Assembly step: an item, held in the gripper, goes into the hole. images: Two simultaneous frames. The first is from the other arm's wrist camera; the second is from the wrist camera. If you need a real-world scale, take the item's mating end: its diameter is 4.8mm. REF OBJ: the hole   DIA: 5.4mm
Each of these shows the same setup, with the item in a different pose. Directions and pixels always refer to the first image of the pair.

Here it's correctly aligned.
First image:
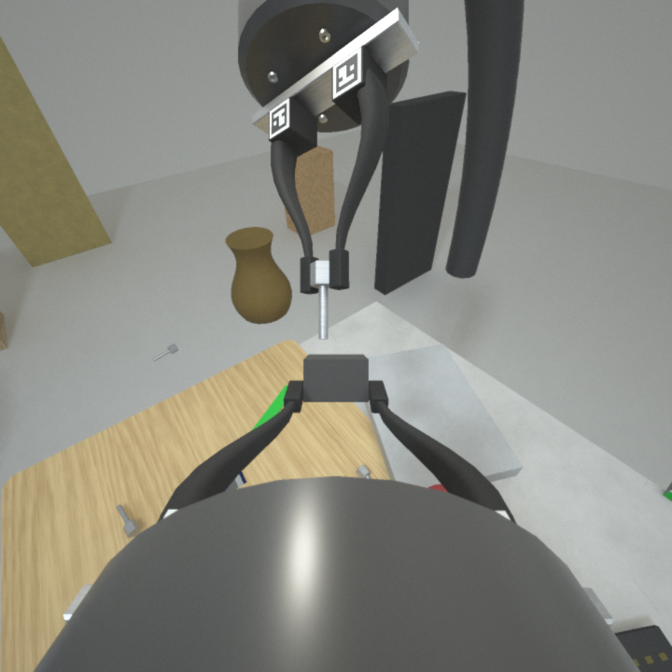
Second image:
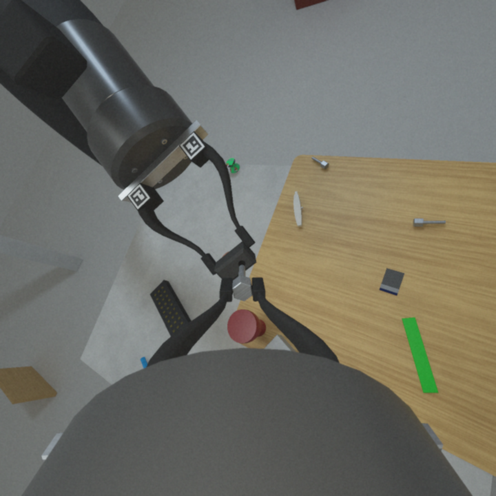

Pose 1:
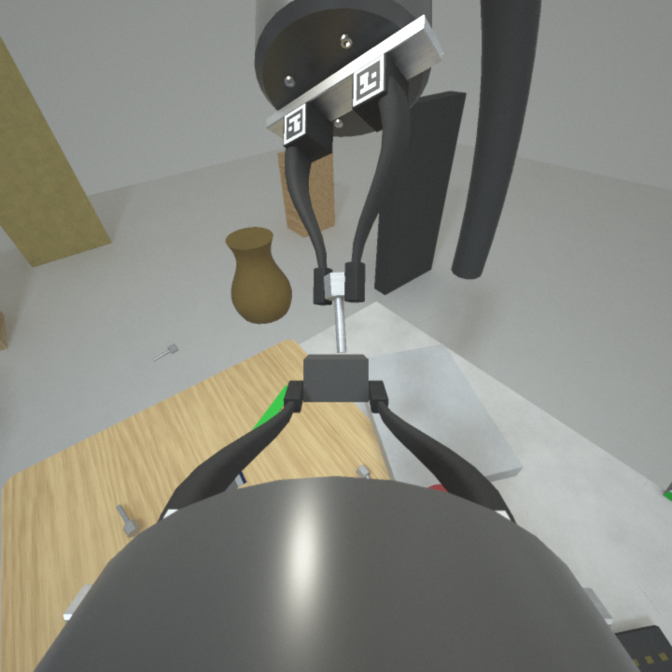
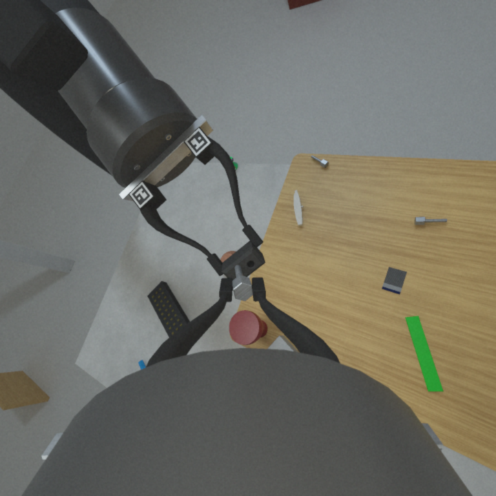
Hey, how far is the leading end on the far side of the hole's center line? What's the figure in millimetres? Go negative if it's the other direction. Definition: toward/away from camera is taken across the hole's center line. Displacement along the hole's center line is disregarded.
-4.7
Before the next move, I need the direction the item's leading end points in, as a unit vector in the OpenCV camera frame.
[0.06, 0.99, -0.08]

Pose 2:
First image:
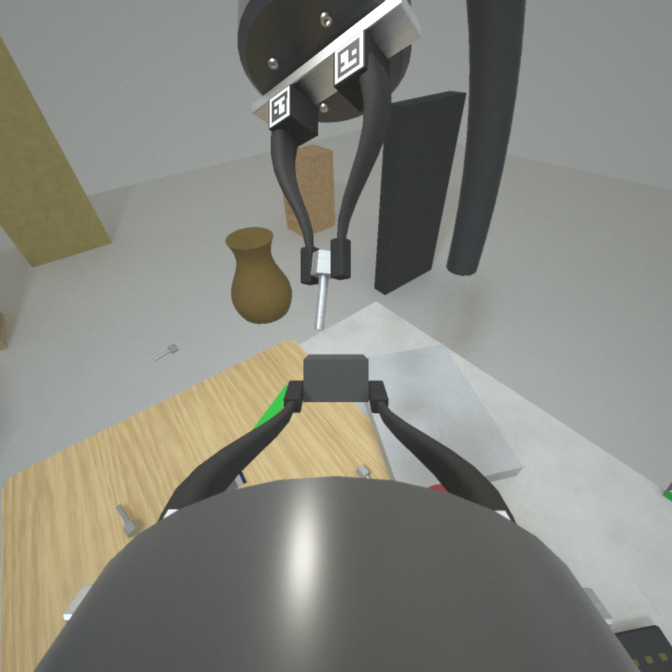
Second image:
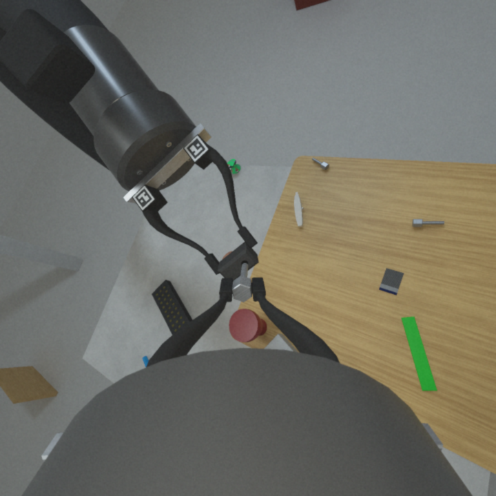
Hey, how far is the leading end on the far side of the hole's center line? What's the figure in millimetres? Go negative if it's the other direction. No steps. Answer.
-2.4
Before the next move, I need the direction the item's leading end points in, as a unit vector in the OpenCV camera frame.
[-0.09, 0.99, -0.04]

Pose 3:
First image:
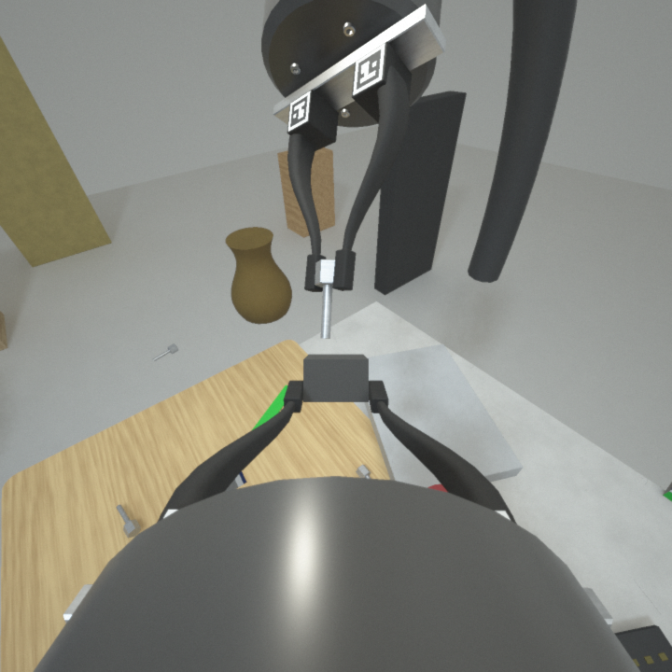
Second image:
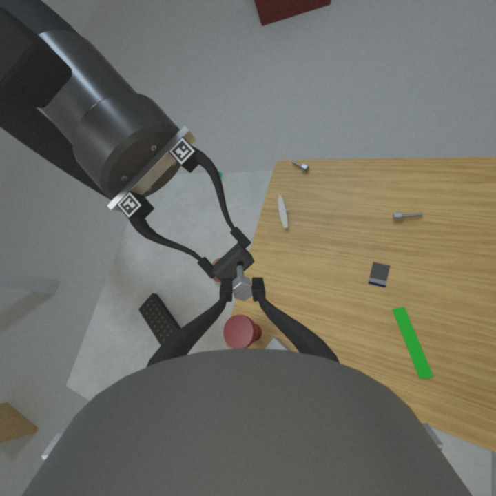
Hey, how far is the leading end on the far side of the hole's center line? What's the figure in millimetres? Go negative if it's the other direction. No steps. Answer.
-0.9
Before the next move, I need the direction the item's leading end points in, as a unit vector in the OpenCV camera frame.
[-0.05, 1.00, -0.04]

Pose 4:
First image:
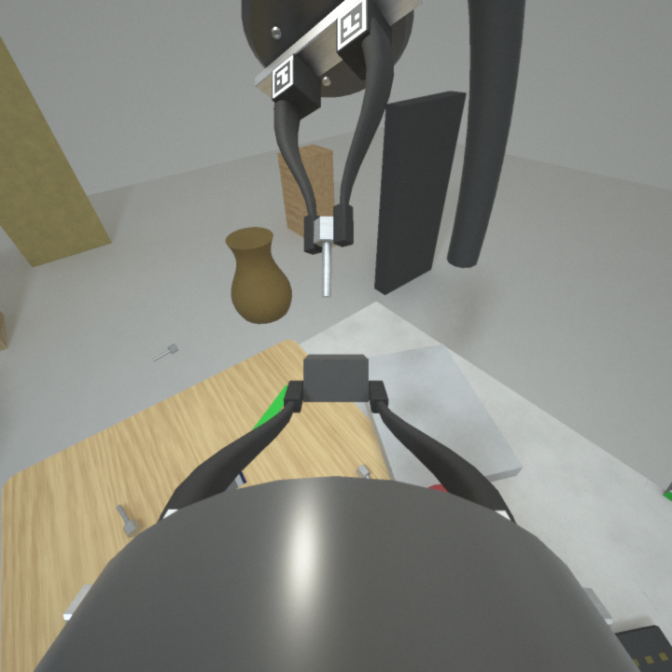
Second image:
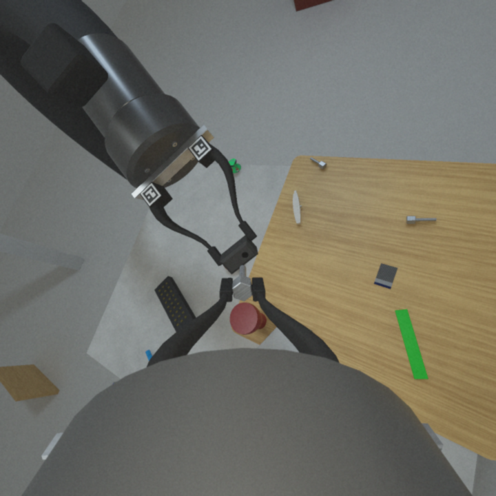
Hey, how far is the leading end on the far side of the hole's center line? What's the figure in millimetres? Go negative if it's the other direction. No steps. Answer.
-1.7
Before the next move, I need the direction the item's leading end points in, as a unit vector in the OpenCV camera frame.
[-0.01, 1.00, -0.02]
